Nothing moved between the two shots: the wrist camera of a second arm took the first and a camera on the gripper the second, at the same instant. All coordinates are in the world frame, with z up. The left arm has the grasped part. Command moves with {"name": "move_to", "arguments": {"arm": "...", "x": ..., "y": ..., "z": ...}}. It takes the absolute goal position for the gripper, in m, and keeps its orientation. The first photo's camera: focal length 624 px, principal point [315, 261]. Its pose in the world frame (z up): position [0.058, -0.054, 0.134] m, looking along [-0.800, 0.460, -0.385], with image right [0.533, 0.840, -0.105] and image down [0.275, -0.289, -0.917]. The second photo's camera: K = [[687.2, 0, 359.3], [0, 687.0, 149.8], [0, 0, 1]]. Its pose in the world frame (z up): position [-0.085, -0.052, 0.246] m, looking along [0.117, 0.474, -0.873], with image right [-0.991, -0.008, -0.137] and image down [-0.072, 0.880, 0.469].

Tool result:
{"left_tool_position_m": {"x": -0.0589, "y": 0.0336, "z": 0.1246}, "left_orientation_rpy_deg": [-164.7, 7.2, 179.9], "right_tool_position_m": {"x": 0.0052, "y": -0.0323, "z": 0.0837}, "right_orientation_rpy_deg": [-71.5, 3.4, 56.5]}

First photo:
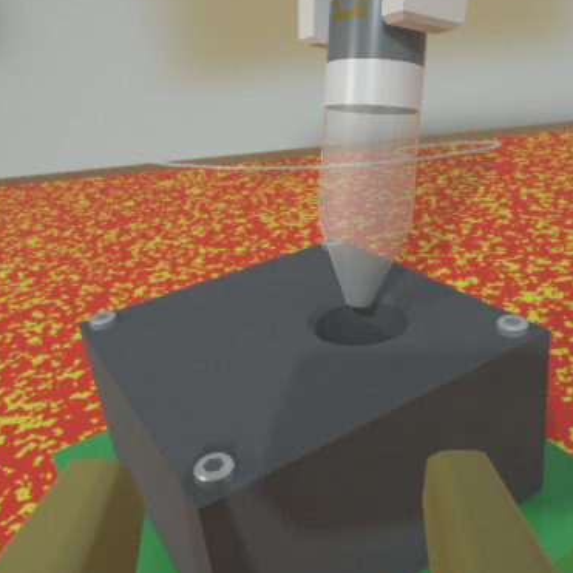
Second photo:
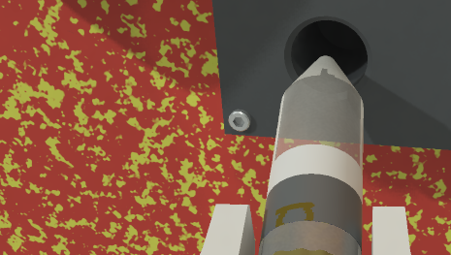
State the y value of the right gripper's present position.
-0.0323
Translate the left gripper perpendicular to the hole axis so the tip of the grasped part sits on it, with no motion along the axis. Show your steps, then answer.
Now at {"x": -0.0589, "y": 0.0336, "z": 0.1246}
Move by {"x": 0.0000, "y": 0.0002, "z": 0.0000}
x: -0.0589 + 0.0000 = -0.0589
y: 0.0336 + 0.0002 = 0.0338
z: 0.1246 + 0.0000 = 0.1246
Answer: {"name": "move_to", "arguments": {"arm": "left", "x": -0.0589, "y": 0.0338, "z": 0.1246}}
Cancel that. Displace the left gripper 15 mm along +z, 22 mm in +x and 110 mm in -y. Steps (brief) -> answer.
Now at {"x": -0.0589, "y": 0.0336, "z": 0.1246}
Move by {"x": 0.0220, "y": -0.1100, "z": 0.0150}
x: -0.0589 + 0.0220 = -0.0369
y: 0.0336 - 0.1100 = -0.0764
z: 0.1246 + 0.0150 = 0.1396
Answer: {"name": "move_to", "arguments": {"arm": "left", "x": -0.0369, "y": -0.0764, "z": 0.1396}}
